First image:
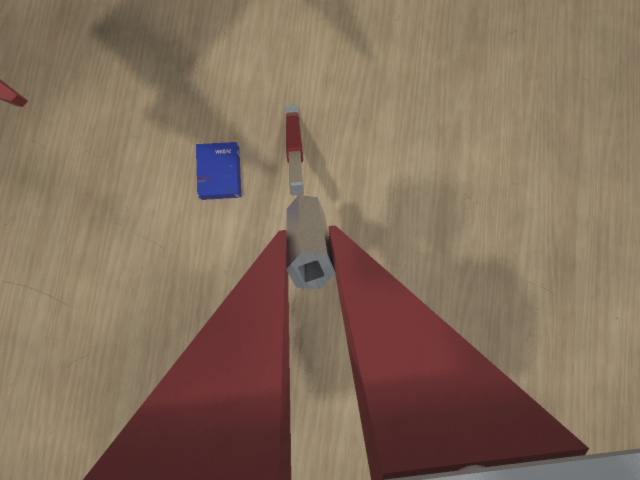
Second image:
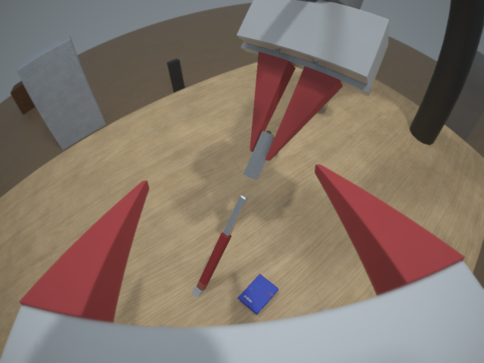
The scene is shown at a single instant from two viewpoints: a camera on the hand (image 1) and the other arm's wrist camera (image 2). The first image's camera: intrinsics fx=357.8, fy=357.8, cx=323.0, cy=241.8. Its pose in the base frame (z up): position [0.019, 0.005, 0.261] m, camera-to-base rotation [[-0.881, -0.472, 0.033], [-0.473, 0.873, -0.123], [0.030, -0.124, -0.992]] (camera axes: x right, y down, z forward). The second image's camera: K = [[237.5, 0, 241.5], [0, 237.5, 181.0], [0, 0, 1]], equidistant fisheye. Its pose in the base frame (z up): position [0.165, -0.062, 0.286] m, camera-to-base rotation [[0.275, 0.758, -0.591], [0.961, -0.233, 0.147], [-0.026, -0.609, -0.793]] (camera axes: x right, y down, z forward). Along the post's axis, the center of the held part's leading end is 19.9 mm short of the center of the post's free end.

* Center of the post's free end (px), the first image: (296, 189)
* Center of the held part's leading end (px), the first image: (305, 210)
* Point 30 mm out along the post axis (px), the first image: (298, 222)
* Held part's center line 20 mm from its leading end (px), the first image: (307, 235)
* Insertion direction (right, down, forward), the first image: [-0.09, -0.54, 0.84]
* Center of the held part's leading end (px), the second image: (251, 175)
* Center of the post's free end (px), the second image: (244, 196)
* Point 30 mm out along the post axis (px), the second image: (258, 167)
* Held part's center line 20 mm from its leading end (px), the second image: (260, 156)
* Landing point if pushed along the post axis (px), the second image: (242, 194)
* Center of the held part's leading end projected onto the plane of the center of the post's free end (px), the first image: (303, 190)
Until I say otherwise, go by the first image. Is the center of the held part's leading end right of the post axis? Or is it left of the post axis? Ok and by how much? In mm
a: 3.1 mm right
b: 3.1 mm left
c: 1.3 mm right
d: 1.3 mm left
a
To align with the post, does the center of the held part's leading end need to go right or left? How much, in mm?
3.1 mm left
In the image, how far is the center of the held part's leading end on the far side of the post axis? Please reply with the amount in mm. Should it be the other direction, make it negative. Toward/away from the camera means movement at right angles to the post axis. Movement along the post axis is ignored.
0.6
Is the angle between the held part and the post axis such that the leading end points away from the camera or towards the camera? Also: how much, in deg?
1° away
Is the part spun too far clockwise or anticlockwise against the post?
anticlockwise
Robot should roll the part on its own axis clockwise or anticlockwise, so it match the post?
clockwise
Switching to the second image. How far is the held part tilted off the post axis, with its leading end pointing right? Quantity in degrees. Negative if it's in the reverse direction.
0
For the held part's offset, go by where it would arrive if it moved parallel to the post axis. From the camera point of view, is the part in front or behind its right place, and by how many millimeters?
Behind, 1.9 mm
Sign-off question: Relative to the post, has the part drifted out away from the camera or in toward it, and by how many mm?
Out away from the camera, 1.9 mm
